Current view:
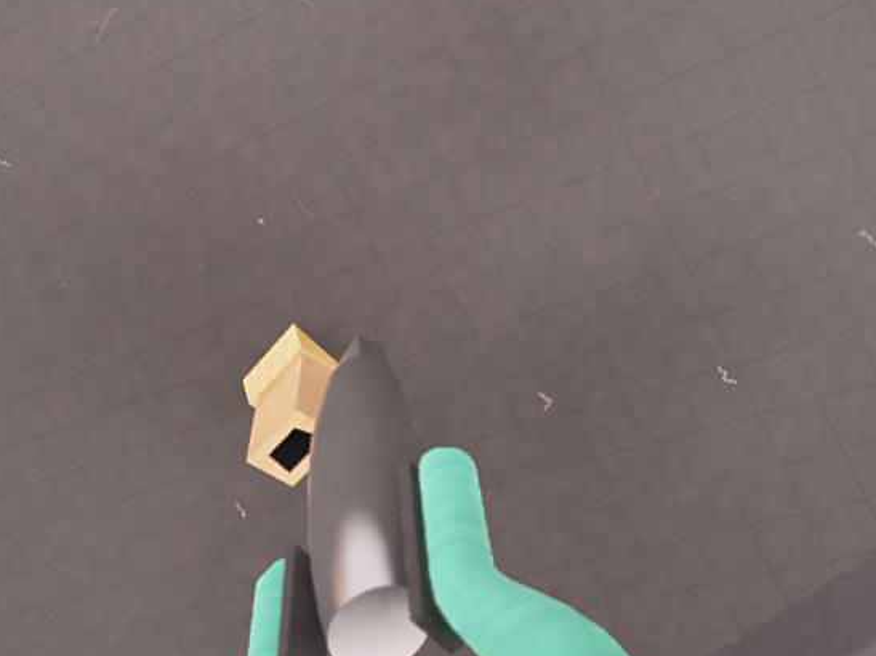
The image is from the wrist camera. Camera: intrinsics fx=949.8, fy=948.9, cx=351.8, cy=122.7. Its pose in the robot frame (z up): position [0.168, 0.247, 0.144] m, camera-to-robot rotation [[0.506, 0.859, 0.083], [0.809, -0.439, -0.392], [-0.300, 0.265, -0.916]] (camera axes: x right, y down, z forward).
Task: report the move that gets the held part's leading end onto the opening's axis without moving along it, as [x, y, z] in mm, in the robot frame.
[13.8, -23.2, -1.6]
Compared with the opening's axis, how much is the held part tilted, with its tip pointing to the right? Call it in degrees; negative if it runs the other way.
-4
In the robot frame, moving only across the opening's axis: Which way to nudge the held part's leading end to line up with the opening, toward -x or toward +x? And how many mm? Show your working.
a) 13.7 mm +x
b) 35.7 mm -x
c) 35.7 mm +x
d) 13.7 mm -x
Move to the right ≈ -9.2 mm, along [0.59, 0.76, -0.27]
Move away from the viewer ≈ 25.5 mm, along [0.75, -0.64, -0.16]
x: -9.2 × 0.59 + 25.5 × 0.75 = 13.7 mm
Answer: a
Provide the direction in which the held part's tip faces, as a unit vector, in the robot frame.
[-0.21, -0.27, -0.94]
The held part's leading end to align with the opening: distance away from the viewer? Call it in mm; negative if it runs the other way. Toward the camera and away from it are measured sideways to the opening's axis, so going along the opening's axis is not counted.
+25.5
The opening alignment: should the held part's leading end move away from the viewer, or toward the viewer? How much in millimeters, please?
away, 25.5 mm
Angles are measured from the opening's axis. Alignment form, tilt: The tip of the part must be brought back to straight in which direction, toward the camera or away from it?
The tip must be brought back 10° toward the camera.
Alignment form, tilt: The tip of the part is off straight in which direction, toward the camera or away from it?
The tip is off straight by 10° away from the camera.
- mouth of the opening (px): [294, 448]
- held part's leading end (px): [356, 348]
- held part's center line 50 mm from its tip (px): [373, 570]
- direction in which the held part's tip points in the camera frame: [-0.04, -0.31, 0.95]
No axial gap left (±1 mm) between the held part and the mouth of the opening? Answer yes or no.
yes
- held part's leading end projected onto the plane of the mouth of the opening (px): [356, 346]
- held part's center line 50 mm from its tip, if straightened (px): [339, 618]
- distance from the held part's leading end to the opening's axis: 27.1 mm
